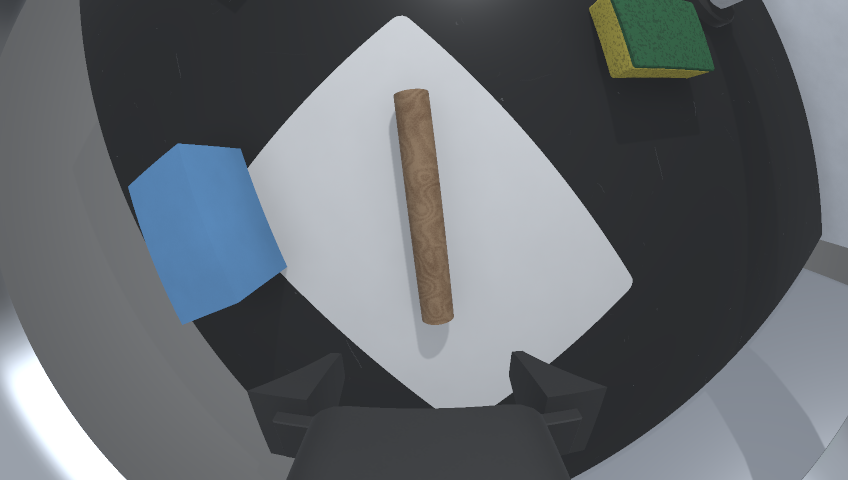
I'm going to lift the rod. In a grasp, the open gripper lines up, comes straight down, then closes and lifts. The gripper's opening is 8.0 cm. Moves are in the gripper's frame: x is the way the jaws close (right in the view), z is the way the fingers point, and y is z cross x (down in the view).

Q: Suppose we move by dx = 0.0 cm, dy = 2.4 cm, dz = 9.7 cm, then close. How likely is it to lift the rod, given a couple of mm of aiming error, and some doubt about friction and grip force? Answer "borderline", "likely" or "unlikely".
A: likely

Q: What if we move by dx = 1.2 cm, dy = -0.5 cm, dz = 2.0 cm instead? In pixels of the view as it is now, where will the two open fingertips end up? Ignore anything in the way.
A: (373, 338) and (524, 334)

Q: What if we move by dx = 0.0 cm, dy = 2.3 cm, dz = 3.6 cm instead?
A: (360, 363) and (492, 361)

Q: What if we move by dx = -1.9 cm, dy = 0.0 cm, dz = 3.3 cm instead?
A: (325, 331) and (464, 333)
